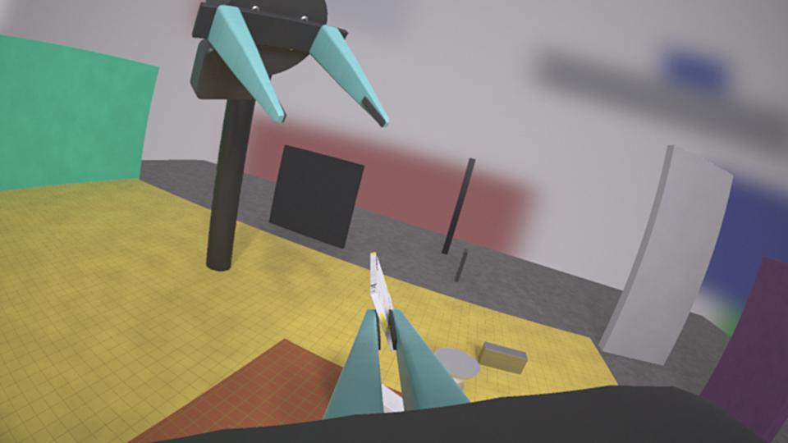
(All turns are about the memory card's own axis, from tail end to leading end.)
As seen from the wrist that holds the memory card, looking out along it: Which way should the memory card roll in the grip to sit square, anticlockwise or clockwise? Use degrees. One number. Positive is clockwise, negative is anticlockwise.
+18
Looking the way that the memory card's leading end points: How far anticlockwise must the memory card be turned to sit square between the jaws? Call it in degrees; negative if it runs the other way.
-18
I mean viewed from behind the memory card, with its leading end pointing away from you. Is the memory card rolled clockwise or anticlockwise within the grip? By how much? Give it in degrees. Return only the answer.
18 degrees anticlockwise
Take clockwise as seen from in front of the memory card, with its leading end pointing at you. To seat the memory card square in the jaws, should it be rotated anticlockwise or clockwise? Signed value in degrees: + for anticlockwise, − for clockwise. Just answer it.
+18
